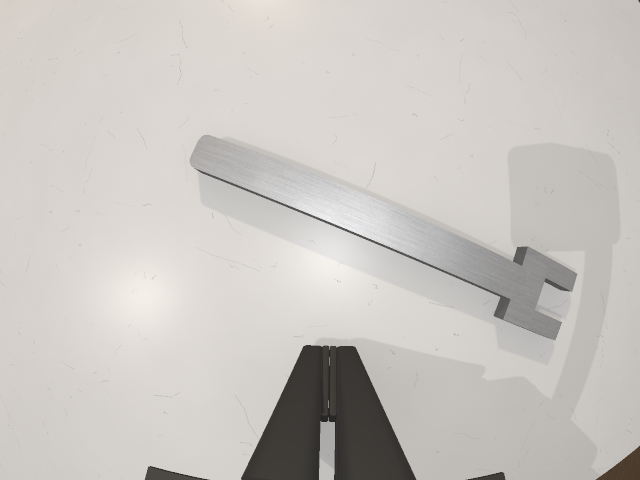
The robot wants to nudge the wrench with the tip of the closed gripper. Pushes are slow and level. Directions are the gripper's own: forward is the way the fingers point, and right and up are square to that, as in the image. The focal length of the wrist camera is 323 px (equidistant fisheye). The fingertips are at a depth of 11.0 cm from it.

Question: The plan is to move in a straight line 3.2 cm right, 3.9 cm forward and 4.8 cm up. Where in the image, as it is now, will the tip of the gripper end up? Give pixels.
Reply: (420, 179)

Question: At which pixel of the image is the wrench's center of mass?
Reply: (419, 240)

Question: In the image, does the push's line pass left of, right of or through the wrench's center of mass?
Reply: Left of it

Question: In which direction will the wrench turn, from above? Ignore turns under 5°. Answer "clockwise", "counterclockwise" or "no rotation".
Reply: clockwise
